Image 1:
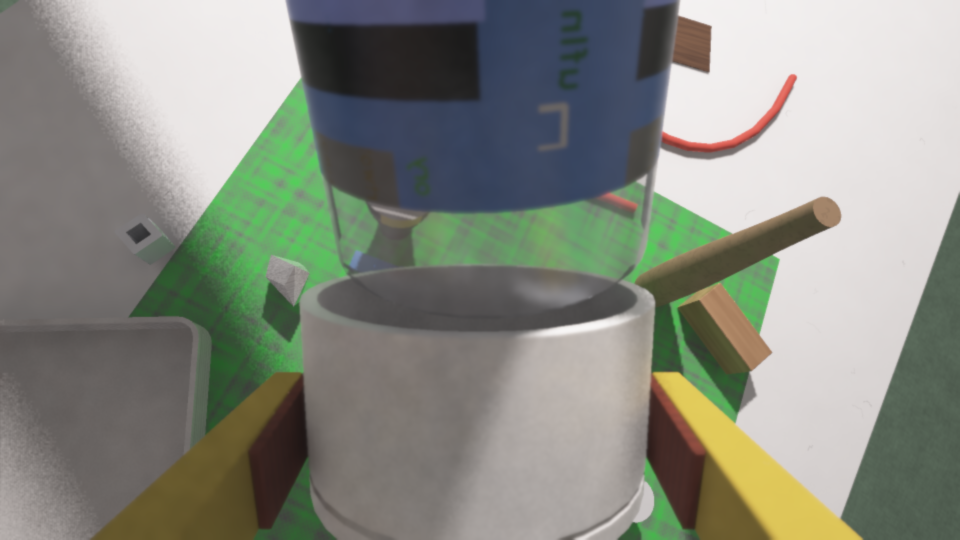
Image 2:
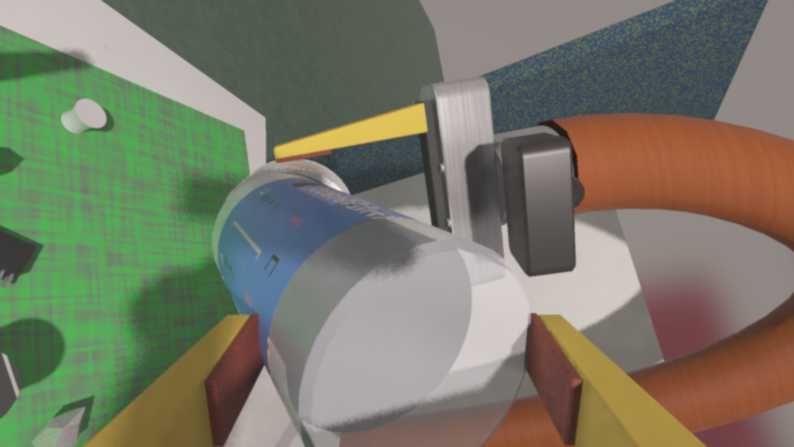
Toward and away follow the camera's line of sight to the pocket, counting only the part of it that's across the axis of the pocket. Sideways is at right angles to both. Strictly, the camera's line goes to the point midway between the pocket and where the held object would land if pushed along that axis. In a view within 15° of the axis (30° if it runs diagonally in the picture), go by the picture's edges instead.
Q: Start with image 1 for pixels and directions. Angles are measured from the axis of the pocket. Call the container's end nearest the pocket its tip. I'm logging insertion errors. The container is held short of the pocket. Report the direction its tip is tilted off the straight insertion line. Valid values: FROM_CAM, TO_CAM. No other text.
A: FROM_CAM
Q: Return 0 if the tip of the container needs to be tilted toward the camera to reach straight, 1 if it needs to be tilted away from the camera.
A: 0
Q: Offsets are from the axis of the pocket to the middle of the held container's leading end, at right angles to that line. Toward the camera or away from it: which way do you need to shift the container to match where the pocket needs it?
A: Toward
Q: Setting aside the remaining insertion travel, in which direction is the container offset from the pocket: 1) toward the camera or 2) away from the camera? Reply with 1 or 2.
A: 2
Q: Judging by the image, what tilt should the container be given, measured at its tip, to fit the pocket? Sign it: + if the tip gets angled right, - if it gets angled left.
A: -2.4°
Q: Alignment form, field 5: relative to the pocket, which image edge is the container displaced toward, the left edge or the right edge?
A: Right edge
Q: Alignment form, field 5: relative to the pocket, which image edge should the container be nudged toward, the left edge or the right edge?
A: Left edge
